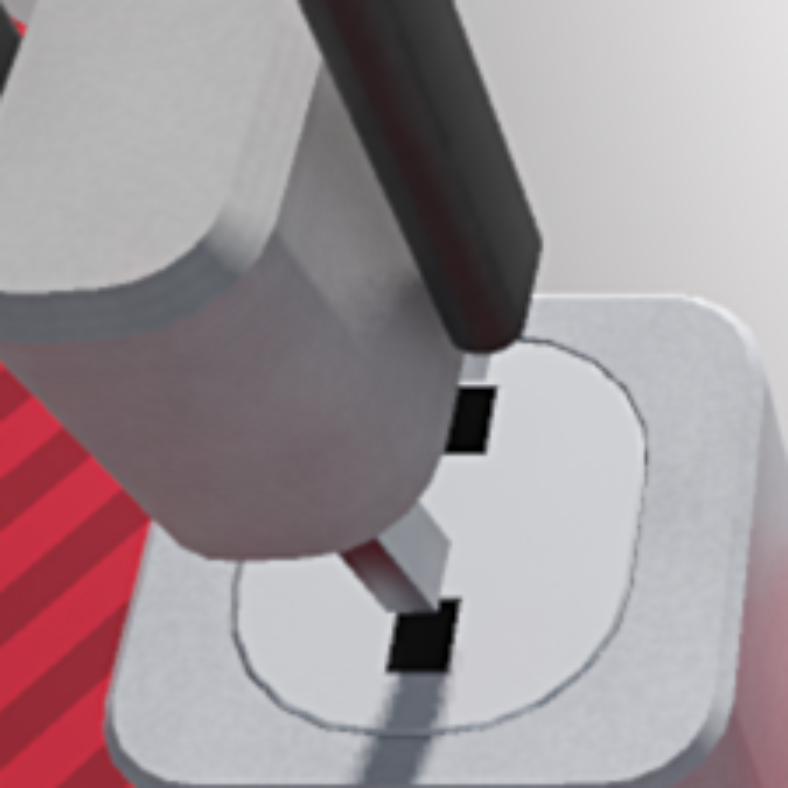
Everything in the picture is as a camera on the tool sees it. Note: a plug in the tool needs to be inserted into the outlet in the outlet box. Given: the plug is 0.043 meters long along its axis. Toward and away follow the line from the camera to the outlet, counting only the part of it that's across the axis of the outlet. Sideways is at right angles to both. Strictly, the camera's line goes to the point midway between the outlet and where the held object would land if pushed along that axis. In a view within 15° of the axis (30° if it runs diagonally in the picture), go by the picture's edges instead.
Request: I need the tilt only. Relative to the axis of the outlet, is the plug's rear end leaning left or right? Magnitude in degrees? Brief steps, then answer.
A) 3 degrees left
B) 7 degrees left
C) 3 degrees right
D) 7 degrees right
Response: Tip at (447, 465)
30 mm back along its center line: (251, 195)
If it were straight, that would be at (312, 191)
The difference has a component of 56.6 px left
At about 15.46 px/mm, that's 56.6 / 15.46 = 3.7 mm
Its rear end leans asin(3.7 / 30) = 7° that way, so its tip points right
Final answer: B
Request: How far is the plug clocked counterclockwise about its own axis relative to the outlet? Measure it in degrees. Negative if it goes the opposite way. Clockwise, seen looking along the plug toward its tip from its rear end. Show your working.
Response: Across its tip, its midline runs from (423, 466) to (471, 463)
Matched to the outlet, that would run from (423, 467) to (471, 463)
So it's rolled about 2° clockwise
Final answer: -2
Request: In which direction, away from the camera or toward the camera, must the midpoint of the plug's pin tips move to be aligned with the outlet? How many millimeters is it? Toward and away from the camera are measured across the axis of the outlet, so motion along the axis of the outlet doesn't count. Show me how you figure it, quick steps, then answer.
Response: Tip at (447, 465), outlet at (443, 524)
Gap along the axis ≈ 10.7 mm
Pushed straight in, it lands at (485, 543)
Its miss has a component of 33.3 px toward the camera
Scale that way ≈ 9.59 px/mm
Offset = 33.3 / 9.59 = 3.5 mm
Final answer: away, 3.5 mm
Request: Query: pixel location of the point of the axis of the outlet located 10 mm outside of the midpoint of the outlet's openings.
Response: (405, 451)
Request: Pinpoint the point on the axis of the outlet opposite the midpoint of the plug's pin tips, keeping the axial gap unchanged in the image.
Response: (402, 446)
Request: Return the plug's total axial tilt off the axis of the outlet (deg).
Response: 8 degrees
